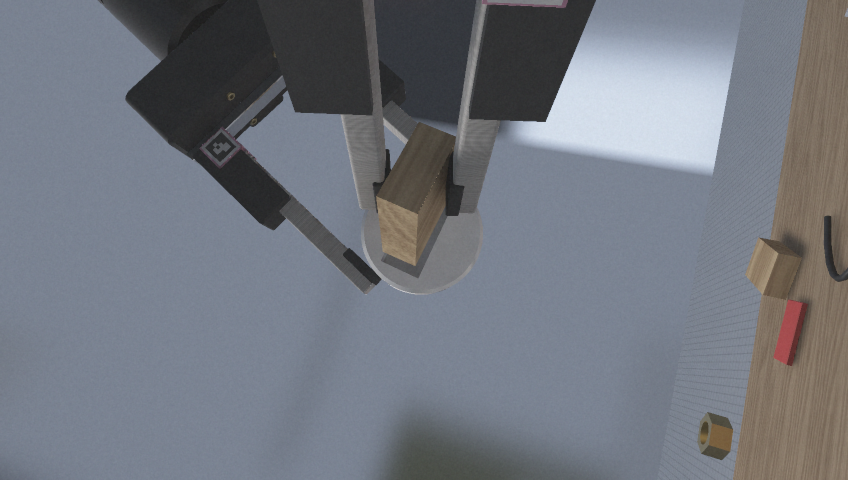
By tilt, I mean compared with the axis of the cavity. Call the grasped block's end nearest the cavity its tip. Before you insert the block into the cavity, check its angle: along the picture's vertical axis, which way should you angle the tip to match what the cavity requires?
Up

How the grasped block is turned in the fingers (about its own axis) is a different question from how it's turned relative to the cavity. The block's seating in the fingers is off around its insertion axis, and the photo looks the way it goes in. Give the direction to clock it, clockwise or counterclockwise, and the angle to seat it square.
counterclockwise, 23.3°
